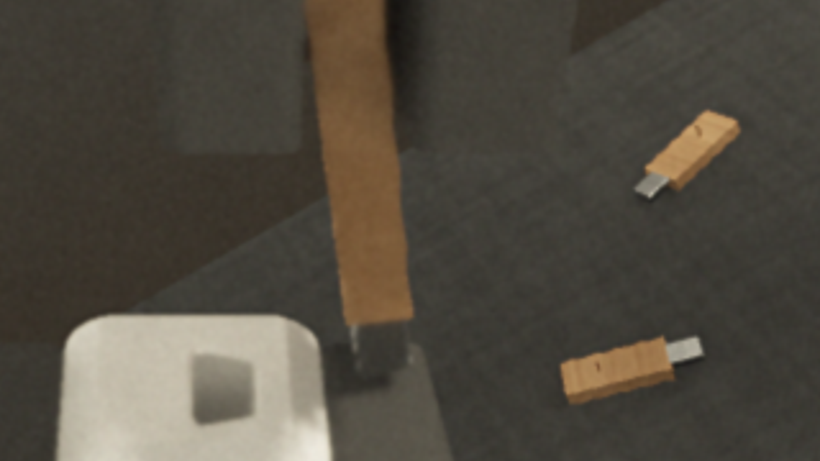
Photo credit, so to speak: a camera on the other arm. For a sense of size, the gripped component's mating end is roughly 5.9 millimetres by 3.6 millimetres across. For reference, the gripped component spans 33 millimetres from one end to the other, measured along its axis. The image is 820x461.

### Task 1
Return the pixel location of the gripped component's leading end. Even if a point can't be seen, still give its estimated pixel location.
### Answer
[380, 346]

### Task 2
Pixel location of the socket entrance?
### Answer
[224, 385]

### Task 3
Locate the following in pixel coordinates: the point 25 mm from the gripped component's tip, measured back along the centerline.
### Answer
[344, 27]

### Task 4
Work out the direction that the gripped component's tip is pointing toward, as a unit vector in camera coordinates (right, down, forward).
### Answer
[0.16, 0.75, 0.65]

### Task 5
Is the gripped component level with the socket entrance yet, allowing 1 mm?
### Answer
yes

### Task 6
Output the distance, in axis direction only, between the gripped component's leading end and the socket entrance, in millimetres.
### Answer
0 mm

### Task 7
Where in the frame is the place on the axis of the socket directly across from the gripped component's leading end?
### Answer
[224, 380]

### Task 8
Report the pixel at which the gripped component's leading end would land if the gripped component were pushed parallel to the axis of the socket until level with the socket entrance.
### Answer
[380, 351]

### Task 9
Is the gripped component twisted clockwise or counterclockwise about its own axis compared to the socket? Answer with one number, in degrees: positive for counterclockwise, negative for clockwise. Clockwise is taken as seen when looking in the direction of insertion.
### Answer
0

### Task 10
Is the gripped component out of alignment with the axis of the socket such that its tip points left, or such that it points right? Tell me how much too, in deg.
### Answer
right, 9°

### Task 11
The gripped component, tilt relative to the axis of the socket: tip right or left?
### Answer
right

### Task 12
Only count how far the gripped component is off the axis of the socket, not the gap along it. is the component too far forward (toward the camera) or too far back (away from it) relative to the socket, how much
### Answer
too far back, 4 mm

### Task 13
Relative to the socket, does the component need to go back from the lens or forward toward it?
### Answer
Forward toward the lens, 4 mm.
